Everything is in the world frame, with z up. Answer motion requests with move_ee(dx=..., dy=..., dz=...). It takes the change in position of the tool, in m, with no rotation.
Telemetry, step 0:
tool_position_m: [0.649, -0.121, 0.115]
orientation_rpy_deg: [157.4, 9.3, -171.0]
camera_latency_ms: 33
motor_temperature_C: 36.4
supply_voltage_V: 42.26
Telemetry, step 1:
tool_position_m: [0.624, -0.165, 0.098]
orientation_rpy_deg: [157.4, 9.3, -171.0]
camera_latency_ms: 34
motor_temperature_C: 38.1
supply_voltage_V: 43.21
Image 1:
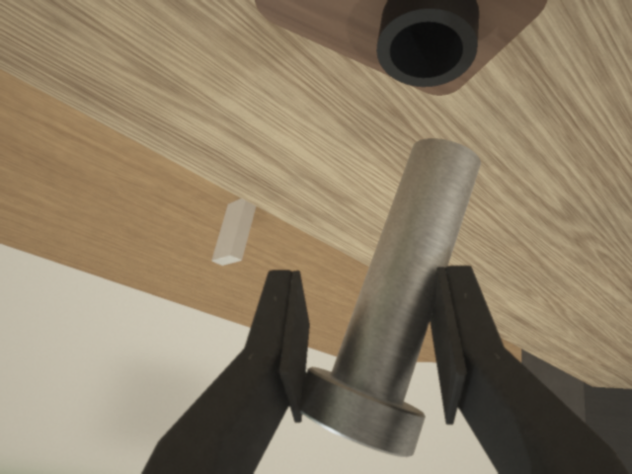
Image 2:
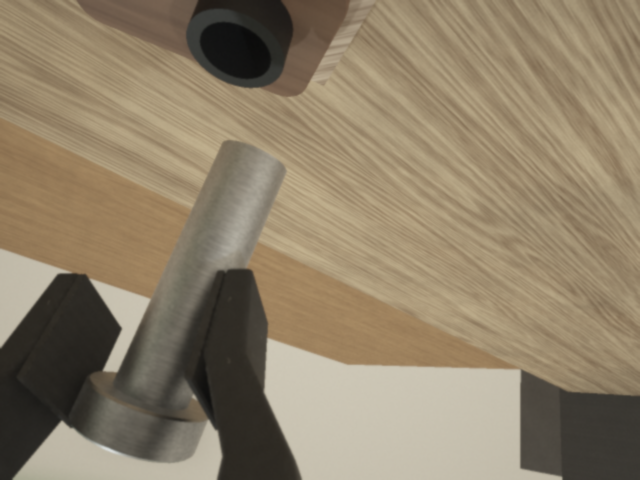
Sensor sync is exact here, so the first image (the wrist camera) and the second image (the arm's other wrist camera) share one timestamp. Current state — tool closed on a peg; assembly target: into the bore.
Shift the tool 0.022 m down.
move_ee(dx=0.000, dy=0.000, dz=-0.022)
